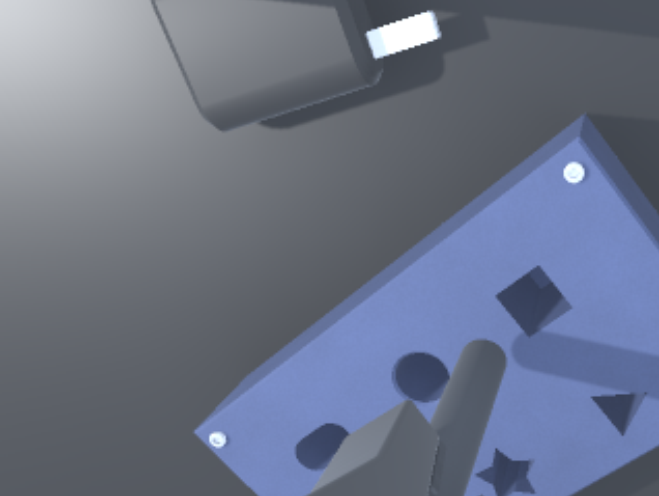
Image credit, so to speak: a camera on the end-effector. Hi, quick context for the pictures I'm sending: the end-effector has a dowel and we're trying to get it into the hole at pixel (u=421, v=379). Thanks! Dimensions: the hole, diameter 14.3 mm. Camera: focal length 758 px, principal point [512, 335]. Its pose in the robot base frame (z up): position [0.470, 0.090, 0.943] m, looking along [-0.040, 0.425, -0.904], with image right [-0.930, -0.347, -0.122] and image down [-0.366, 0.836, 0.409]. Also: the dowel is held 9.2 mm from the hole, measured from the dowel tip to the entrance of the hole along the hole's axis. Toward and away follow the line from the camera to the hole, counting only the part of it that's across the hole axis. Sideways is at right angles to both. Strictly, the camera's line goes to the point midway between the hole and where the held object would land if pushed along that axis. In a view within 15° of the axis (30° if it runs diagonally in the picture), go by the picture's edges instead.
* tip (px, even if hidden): [484, 358]
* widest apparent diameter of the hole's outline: 56 px
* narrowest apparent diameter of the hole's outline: 48 px
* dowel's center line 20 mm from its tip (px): [467, 402]
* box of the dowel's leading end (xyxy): [465, 341, 503, 375]
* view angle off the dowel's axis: 30°
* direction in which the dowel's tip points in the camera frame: [0.15, -0.45, 0.88]
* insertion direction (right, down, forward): [0.12, -0.41, 0.90]
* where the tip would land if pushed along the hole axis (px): [490, 341]
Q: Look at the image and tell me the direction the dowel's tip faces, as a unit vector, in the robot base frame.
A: [-0.01, -0.05, -1.00]
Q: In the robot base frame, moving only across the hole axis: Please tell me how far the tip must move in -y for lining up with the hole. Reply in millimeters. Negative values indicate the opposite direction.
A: -17
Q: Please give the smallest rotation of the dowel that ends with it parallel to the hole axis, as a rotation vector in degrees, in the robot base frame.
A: [3, -1, 0]
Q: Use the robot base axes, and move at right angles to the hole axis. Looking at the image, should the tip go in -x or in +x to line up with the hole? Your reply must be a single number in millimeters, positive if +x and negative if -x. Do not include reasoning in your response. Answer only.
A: +13
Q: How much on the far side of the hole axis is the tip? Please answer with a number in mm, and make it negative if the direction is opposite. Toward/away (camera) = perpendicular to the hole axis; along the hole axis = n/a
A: -17
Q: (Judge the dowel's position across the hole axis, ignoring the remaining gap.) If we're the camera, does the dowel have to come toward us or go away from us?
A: away from us
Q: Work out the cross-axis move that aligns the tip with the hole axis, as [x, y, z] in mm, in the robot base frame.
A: [12.7, 17.0, 0.0]
